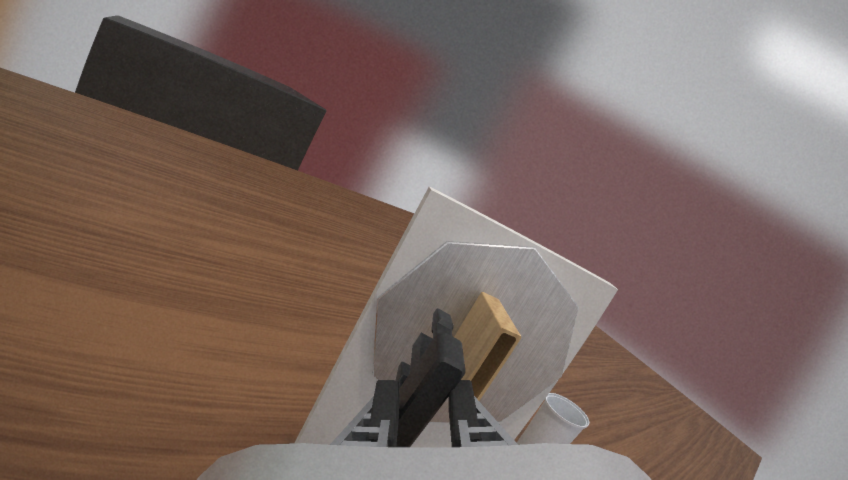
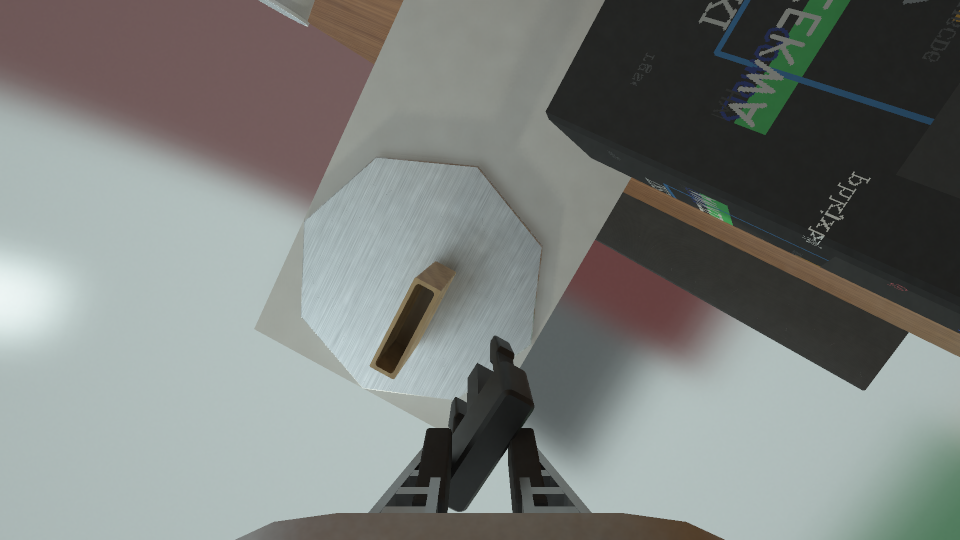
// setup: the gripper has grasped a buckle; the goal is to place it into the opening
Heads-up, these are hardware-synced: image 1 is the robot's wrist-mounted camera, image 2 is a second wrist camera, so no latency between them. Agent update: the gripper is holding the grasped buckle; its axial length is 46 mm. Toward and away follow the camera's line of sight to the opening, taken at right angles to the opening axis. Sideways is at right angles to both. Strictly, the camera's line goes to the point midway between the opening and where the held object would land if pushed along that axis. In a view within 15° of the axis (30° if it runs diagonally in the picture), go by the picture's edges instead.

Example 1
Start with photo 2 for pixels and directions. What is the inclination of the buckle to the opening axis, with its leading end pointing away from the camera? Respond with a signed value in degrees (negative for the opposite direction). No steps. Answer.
0
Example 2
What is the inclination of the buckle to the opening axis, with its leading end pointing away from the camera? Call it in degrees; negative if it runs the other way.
0
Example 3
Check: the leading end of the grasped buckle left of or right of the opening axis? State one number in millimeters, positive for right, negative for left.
29.2
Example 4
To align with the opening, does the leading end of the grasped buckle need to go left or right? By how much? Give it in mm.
29.2 mm left
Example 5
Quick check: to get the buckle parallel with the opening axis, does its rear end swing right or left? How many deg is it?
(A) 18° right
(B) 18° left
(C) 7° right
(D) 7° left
D
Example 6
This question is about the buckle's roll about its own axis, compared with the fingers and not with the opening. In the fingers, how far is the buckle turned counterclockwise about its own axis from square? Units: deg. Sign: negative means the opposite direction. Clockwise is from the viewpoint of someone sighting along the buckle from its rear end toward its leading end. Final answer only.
-31
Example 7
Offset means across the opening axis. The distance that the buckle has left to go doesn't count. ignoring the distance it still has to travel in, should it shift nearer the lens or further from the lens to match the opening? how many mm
nearer the lens, 1.3 mm
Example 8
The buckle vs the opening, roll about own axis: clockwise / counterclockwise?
Clockwise
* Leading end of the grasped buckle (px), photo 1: x=423, y=342
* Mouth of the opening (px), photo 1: x=488, y=368
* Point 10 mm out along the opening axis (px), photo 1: x=494, y=382
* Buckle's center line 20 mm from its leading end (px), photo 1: x=422, y=367
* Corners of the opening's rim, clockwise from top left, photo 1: x=502, y=331, x=517, y=338, x=474, y=402, x=460, y=396
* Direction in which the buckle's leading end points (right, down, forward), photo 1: [0.02, -0.22, 0.98]
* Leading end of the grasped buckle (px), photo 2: x=480, y=374
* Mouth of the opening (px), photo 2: x=404, y=329
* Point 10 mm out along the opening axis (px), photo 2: x=396, y=338
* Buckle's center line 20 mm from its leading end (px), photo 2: x=481, y=403
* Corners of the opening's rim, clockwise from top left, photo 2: x=416, y=282, x=435, y=292, x=392, y=374, x=374, y=364
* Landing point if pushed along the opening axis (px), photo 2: x=480, y=372
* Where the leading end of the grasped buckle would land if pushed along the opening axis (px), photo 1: x=423, y=340
